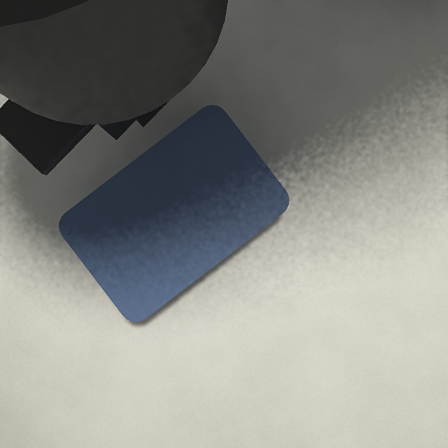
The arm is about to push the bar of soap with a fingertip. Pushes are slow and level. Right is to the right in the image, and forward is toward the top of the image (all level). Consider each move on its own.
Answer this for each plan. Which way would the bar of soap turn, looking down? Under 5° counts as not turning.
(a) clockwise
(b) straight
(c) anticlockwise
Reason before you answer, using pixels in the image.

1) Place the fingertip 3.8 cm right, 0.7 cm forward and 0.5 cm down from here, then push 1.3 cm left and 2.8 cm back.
Center of mass: [176, 214]
Path: [239, 77] to [208, 145]
The line of the push goes through the center of mass.
That leaves almost no lever to turn it.
Answer: b

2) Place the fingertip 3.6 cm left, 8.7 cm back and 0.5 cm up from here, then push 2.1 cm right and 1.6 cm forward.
Center of mass: [176, 214]
Path: [54, 303] to [107, 264]
The line of the push goes through the center of mass.
That leaves almost no lever to turn it.
Answer: b
